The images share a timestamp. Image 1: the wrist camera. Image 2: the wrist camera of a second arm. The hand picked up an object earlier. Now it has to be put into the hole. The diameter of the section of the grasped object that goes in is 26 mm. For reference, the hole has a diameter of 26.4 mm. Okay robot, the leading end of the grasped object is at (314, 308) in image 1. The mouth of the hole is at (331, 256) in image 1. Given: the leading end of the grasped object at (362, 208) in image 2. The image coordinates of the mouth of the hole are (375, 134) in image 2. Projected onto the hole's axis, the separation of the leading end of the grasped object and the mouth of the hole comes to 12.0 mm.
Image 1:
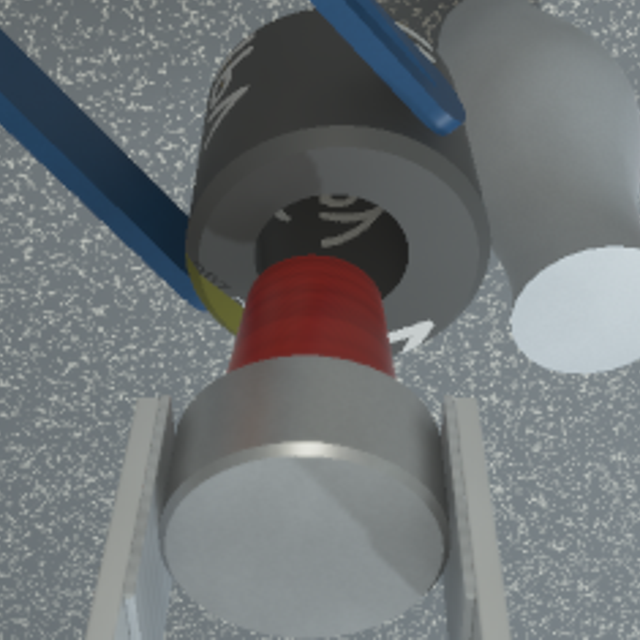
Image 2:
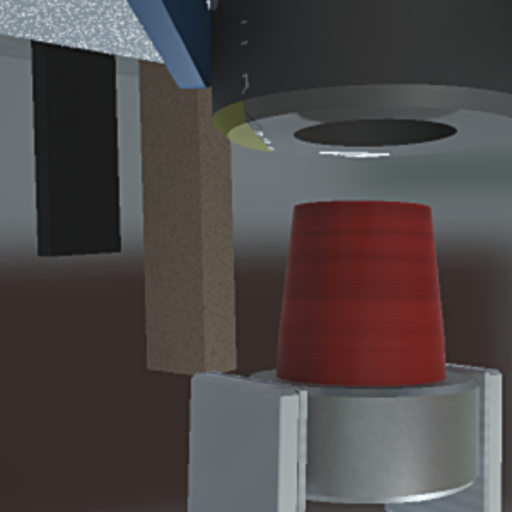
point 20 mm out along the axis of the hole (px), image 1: (334, 345)
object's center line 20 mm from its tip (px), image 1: (310, 410)
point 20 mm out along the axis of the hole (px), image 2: (377, 258)
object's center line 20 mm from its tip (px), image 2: (361, 334)
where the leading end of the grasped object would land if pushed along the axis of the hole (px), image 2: (360, 132)
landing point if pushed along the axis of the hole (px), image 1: (313, 257)

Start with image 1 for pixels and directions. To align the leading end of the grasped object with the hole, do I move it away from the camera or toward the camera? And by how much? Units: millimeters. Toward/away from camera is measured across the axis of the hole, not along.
0 mm

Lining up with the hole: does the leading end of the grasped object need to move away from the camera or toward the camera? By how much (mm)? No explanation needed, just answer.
0 mm

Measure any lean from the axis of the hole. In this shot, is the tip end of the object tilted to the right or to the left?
It's tilted to the right.

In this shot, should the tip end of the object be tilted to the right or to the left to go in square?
It should be tilted to the left.
